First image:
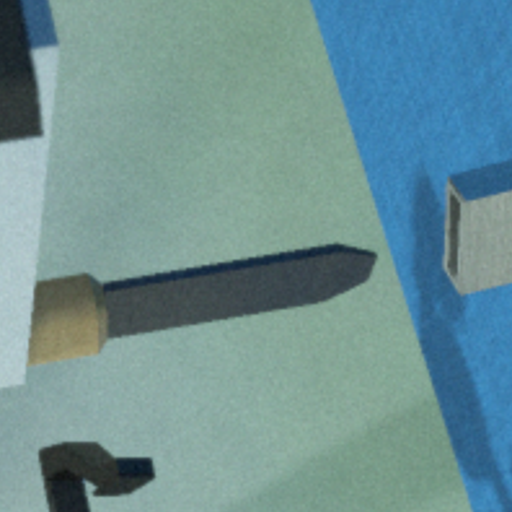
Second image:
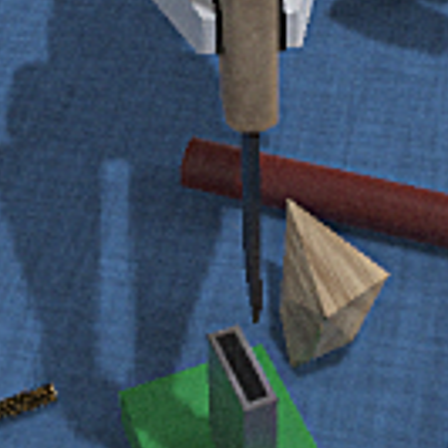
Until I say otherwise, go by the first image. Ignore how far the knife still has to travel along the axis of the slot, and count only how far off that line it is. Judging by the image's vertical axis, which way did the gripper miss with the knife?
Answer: Down
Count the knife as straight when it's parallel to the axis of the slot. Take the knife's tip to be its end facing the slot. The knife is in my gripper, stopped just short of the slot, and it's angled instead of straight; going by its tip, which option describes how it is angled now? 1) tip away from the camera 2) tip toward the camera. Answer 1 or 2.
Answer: 1
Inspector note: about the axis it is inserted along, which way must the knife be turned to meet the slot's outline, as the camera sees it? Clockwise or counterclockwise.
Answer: counterclockwise
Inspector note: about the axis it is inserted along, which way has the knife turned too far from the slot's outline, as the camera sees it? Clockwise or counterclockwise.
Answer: clockwise
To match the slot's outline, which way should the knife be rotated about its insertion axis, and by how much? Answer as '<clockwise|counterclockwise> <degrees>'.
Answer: counterclockwise 16.0
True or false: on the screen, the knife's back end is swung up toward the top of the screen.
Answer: True
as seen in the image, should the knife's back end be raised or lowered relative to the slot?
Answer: it should be lowered.
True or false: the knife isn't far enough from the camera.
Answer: True
